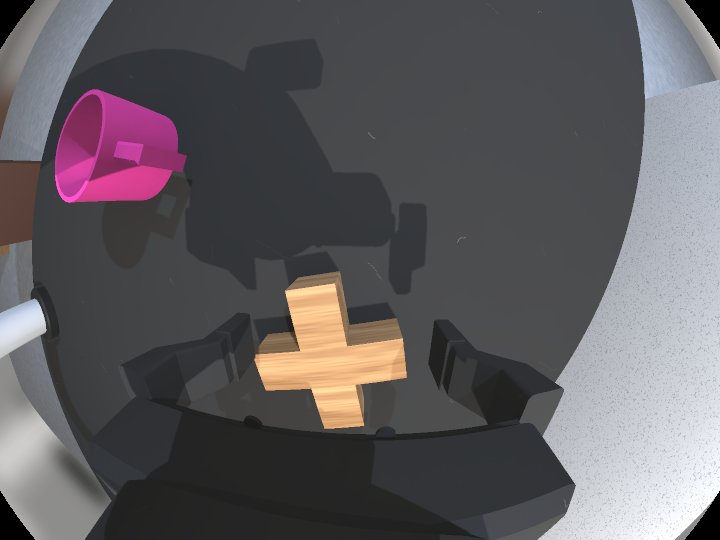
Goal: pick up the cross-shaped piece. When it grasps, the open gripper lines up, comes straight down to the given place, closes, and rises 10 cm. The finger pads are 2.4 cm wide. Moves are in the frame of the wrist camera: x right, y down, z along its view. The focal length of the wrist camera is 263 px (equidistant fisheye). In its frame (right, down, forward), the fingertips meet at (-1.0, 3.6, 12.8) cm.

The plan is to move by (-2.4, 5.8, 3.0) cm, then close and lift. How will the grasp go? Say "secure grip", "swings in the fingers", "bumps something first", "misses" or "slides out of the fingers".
misses

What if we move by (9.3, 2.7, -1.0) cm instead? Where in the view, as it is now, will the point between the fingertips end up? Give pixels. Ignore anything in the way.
(511, 385)

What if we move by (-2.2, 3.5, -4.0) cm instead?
(281, 444)
